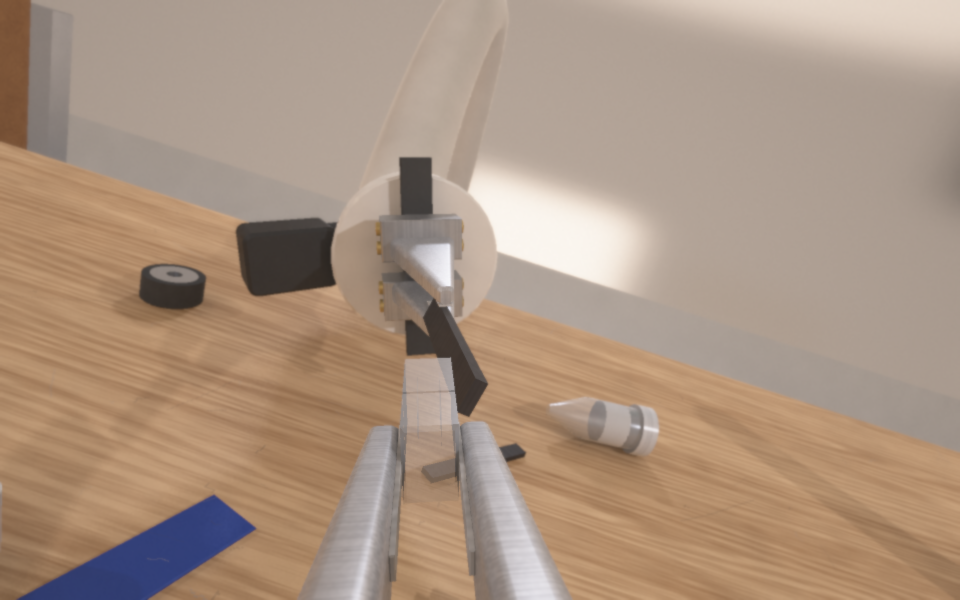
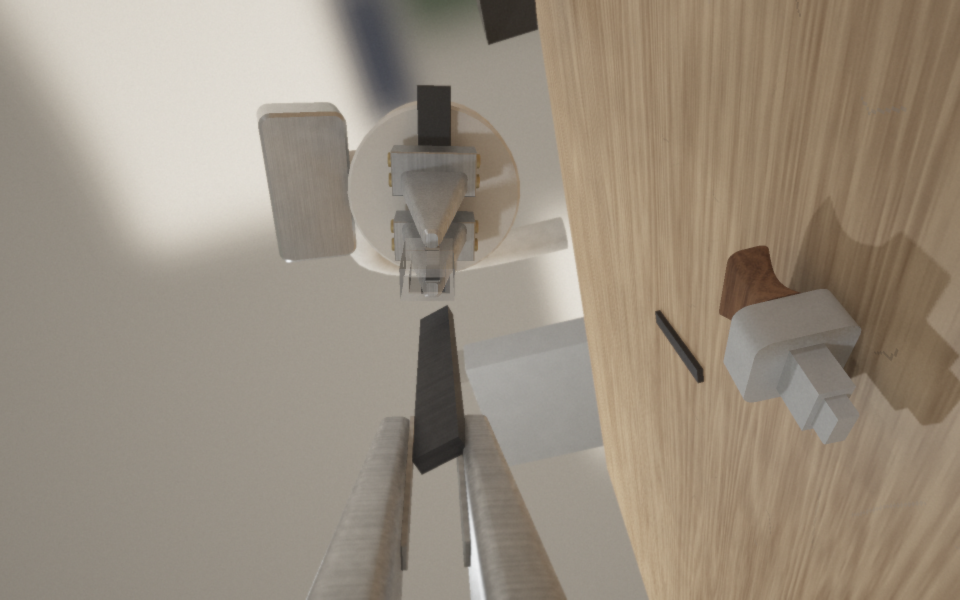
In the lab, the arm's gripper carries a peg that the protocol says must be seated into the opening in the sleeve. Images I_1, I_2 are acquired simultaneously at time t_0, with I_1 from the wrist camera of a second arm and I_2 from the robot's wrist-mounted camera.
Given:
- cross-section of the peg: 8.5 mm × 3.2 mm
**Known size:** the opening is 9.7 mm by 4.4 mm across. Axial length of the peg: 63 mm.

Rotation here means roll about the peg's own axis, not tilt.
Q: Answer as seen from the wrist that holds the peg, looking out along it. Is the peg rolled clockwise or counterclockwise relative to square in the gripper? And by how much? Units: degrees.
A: Counterclockwise, 29°
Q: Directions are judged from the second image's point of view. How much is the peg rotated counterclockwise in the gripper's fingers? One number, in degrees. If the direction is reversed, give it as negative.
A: 29
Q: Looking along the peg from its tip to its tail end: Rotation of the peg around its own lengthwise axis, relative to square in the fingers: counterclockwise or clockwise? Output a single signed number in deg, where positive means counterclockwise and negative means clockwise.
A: -29
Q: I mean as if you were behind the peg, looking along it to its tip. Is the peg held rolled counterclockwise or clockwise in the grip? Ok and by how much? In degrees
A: Counterclockwise, 29°
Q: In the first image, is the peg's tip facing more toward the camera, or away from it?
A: Toward
